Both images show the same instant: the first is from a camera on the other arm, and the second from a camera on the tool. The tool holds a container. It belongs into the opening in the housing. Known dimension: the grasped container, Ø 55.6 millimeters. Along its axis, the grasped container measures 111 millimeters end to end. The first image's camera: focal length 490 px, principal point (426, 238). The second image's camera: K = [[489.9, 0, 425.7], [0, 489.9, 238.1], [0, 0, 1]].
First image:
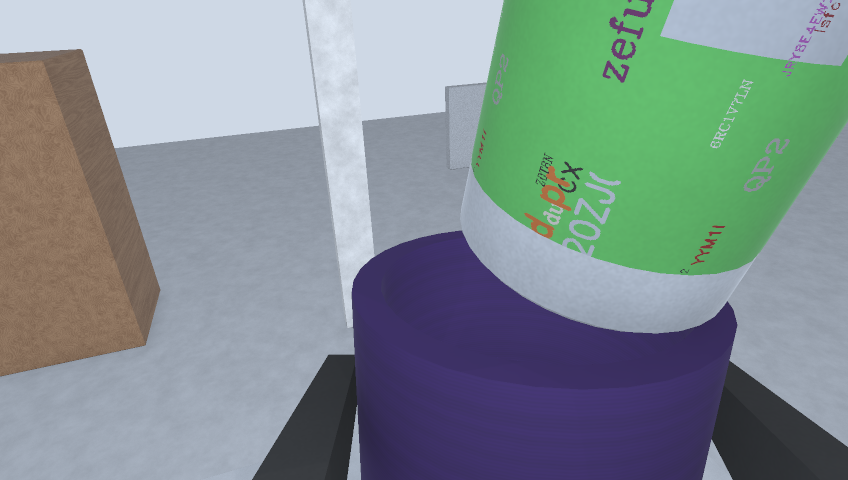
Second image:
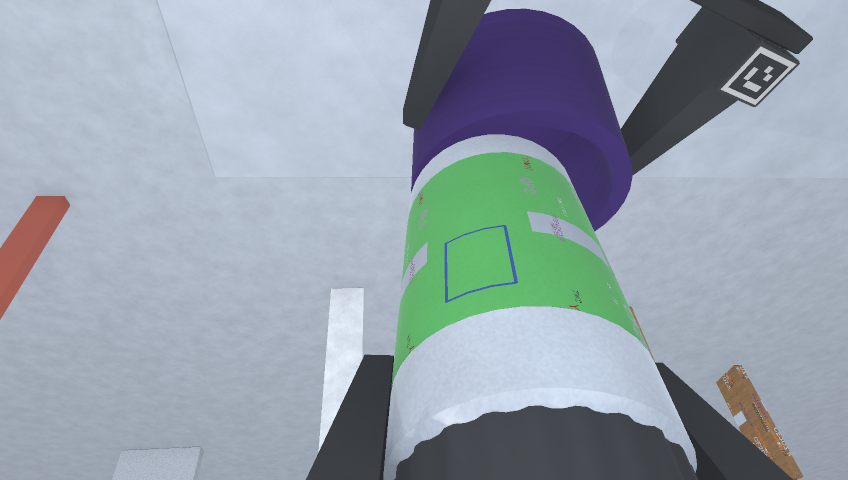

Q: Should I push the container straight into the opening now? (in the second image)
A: No. Swing the container's tail end 3° left and 19° farther from the camera, pivoting on its leading end. Move the container 10 mm right and 6 mm farther from the camera. Then push it straight in.
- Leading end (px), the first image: (586, 243)
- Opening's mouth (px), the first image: (530, 281)
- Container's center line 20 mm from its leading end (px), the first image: (619, 159)
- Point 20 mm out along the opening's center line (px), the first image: (537, 191)
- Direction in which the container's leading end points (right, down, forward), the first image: [-0.13, 0.80, 0.58]
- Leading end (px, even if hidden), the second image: (490, 207)
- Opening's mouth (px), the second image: (518, 196)
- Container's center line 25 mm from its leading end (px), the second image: (497, 251)
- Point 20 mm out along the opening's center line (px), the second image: (524, 241)
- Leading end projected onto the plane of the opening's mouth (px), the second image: (488, 189)
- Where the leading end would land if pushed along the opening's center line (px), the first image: (582, 279)
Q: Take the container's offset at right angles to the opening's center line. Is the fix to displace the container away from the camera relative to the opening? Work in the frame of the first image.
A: No
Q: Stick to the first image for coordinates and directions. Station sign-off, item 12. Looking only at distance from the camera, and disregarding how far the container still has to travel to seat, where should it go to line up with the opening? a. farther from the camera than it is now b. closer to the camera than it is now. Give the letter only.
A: b
